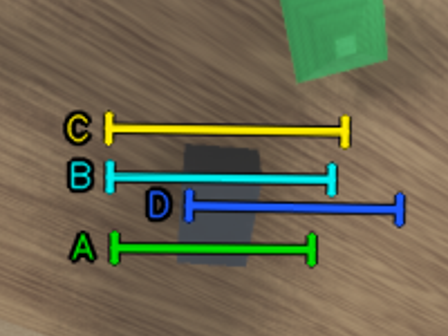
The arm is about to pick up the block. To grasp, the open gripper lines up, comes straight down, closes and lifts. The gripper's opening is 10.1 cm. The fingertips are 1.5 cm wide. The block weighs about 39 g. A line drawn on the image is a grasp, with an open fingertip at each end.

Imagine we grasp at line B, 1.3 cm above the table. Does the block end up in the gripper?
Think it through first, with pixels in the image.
Open fingertips: (110, 176) and (331, 179)
Way in: clear.
The fingers overlap it by 1.0 cm from their tips.
Width at the pads: 3.5 cm
Once gripped, the pads press on it head-on.
Weight: about 39 g
Center of mass: (216, 207), 1.8 cm horizontally from the middle of where it's gripped
The pads can hold that.
Answer: Yes.
